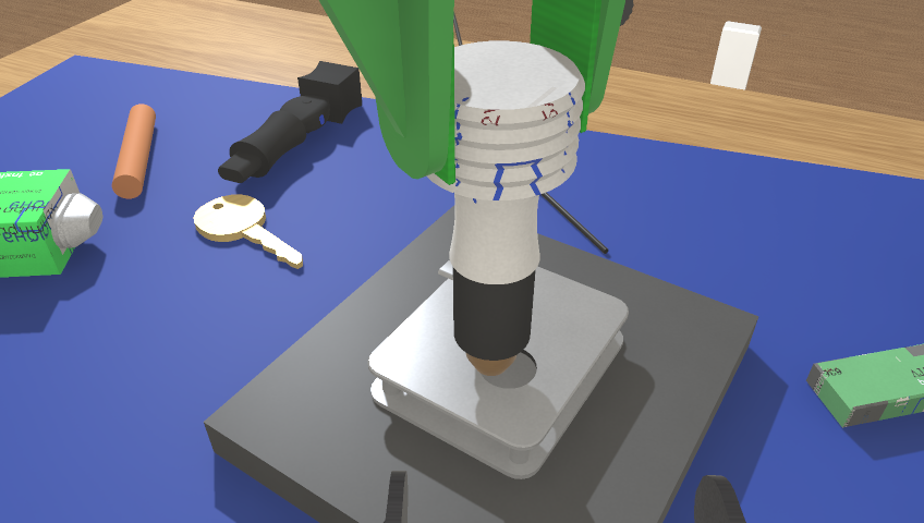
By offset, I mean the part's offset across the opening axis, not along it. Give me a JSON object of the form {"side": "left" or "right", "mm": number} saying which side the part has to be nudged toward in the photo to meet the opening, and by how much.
{"side": "right", "mm": 4.2}
